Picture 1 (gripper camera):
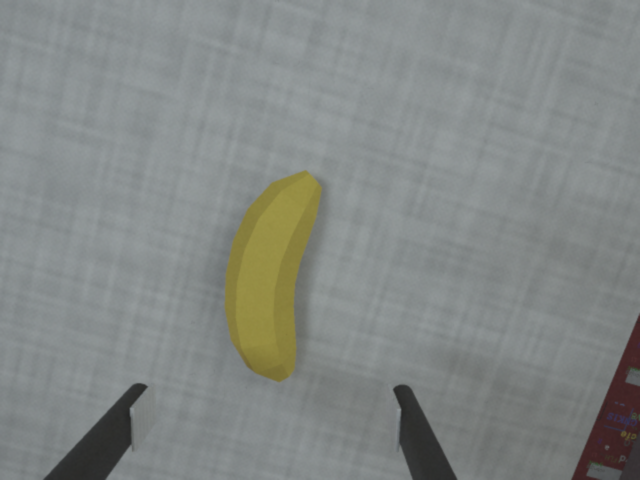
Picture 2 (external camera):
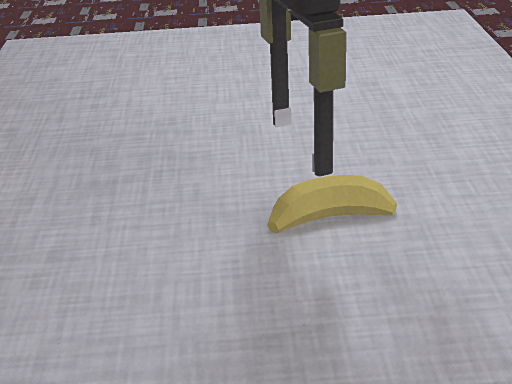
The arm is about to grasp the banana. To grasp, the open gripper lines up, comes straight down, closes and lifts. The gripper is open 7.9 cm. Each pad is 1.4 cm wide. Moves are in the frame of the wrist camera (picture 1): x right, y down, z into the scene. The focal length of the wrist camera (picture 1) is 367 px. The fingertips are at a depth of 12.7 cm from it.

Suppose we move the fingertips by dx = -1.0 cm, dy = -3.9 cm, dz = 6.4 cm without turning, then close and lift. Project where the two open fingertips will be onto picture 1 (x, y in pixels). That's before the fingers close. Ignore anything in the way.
(191, 271) and (343, 273)

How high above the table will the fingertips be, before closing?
0.8 cm

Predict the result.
It's held firmly, and lifts cleanly.

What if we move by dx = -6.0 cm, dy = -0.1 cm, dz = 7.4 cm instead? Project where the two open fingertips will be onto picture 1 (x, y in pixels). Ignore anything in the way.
(106, 339) and (251, 340)

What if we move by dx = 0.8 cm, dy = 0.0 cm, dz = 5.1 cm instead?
(220, 355) and (383, 356)
